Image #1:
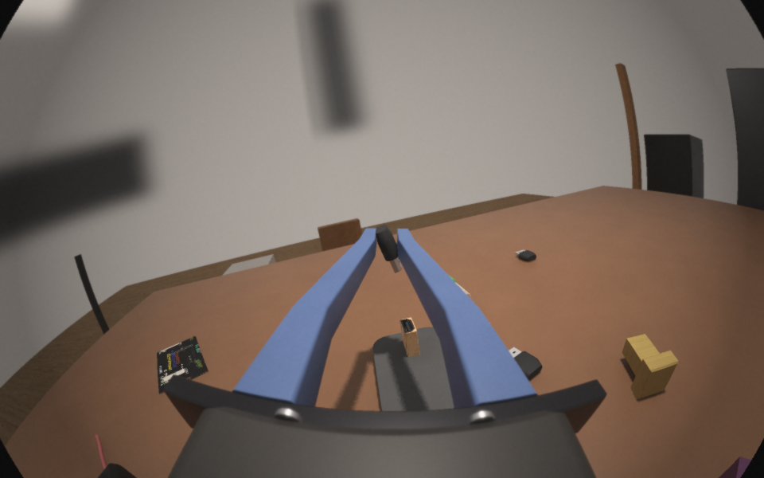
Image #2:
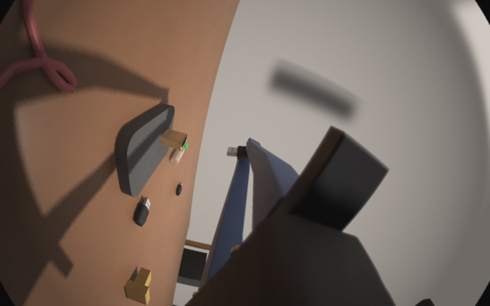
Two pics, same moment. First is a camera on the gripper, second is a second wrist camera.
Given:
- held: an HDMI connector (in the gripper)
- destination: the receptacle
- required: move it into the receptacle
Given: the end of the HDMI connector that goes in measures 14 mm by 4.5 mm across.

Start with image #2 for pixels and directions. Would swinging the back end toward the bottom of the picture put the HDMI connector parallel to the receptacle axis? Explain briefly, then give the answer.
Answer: Tip at (227, 151)
10 mm back along its center line: (238, 152)
If it were straight, that would be at (238, 154)
The difference has a component of 2.2 px toward the top of the picture
At about 1.09 px/mm, that's 2.2 / 1.09 = 2.0 mm
Its back end leans asin(2.0 / 10) = 12° that way, so its tip points toward the bottom of the picture
Answer: Yes
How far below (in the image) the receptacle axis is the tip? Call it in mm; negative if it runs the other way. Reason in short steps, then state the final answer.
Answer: Tip at (227, 151), receptacle at (184, 141)
Gap along the axis ≈ 40.5 mm
Pushed straight in, it lands at (185, 140)
Its miss has a component of 1.5 px toward the top of the picture
Scale that way ≈ 1.11 px/mm
Offset = 1.5 / 1.11 = 1.4 mm
Answer: -1.4
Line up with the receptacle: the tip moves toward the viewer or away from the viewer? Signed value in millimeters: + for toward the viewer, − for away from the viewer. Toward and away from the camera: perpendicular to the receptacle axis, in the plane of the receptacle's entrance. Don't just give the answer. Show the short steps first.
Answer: Image #2: tip at (227, 151), receptacle at (184, 141)
Image #1: tip at (398, 267), receptacle at (407, 325)
Let g be the gap along the axis, d the offset away from image #2's camera, and s the offset downward in image #2
s ≈ -1.3 mm
In image #2 it looks 40.2 mm out along the axis: 0.98 g + 0.2 d = 40.2
In image #1 it looks -0.2 mm across the axis (right is positive): 0.38 d + 0.92 s = -0.2
Solving: g = 40.5 mm, d = 2.6 mm
Answer: +2.6
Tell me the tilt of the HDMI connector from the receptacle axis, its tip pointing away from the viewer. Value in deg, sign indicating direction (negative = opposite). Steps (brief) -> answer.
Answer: If it were straight, the HDMI connector would be seen about 93° from end-on
It's seen about 86° from end-on
Its back end leans 93 - 86 = 7° toward the viewer, so its tip points away from the viewer
Answer: +7
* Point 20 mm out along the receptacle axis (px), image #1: (403, 298)
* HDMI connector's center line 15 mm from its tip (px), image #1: (388, 245)
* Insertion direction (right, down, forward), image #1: [0.17, 0.95, 0.24]
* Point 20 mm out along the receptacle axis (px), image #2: (205, 147)
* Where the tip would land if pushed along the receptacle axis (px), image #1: (407, 323)
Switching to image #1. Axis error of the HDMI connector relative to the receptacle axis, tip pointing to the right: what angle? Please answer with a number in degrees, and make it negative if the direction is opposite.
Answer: +14
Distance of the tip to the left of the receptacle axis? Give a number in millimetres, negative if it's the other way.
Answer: +0.2
